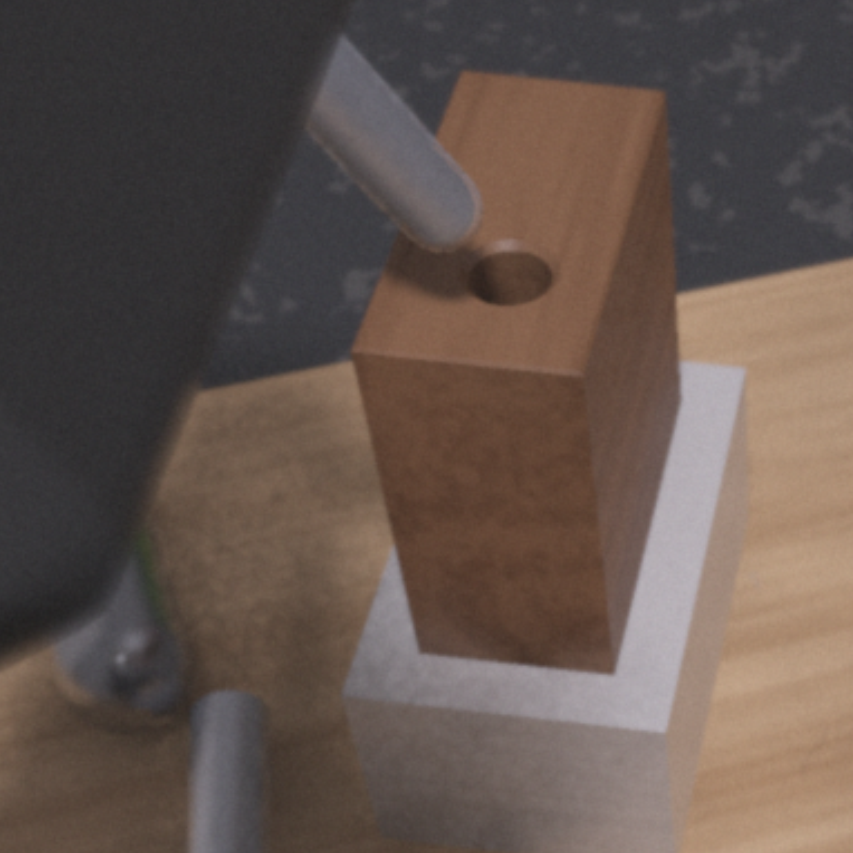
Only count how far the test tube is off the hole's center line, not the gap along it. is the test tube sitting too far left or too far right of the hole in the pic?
too far left
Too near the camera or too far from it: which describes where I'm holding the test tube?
Too near the camera.
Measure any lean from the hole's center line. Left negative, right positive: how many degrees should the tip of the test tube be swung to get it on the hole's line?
-28.2°
